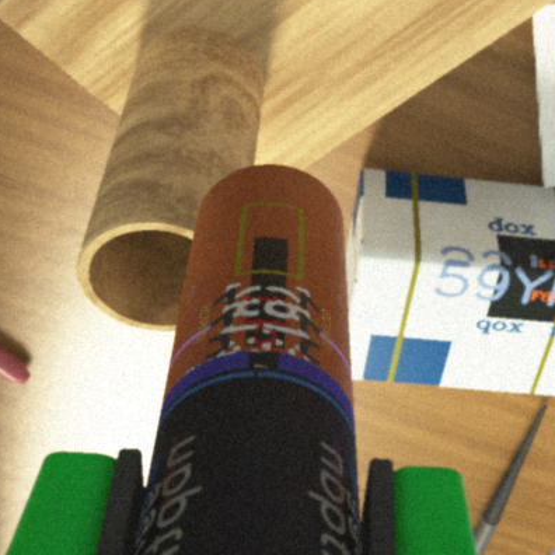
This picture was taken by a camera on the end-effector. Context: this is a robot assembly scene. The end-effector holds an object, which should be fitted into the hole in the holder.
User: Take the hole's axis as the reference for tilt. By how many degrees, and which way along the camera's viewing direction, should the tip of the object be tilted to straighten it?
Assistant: 12° toward the camera

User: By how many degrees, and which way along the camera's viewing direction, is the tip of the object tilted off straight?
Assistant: 12° away from the camera

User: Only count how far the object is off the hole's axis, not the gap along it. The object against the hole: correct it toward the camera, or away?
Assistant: away

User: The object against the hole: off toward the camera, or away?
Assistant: toward the camera

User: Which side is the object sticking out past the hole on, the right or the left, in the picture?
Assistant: right

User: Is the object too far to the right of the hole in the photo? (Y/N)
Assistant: Y
